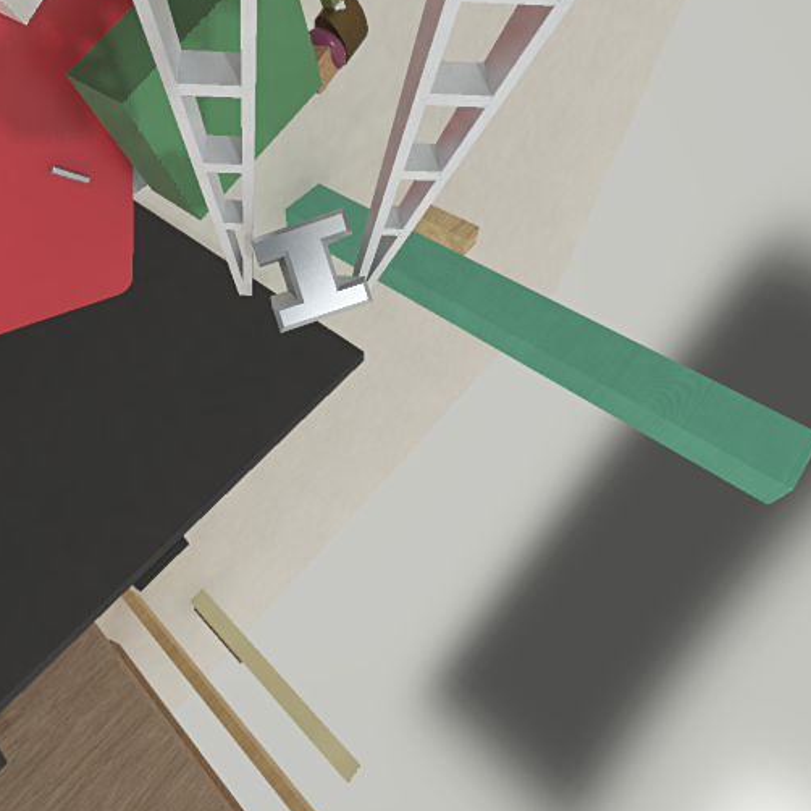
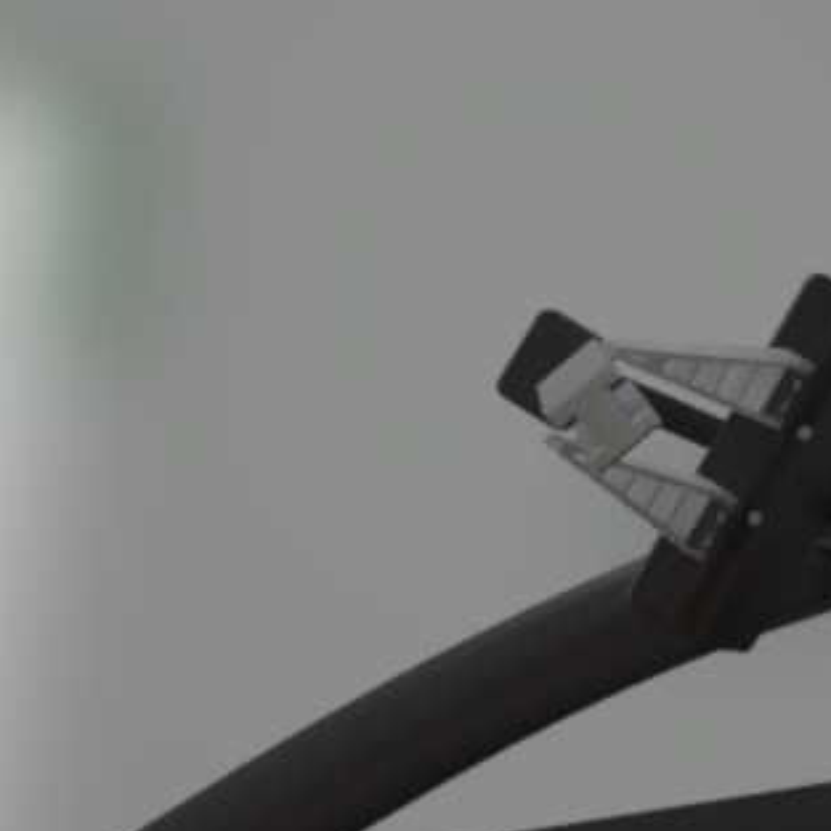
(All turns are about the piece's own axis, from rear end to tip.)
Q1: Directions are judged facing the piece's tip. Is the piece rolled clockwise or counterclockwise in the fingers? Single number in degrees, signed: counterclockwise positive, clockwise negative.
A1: -20.3
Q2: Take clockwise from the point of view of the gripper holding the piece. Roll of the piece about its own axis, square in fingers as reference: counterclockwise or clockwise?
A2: counterclockwise
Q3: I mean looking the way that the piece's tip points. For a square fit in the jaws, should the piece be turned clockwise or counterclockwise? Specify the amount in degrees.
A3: clockwise, 20.3°
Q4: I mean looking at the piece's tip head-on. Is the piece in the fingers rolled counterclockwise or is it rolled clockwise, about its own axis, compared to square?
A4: clockwise
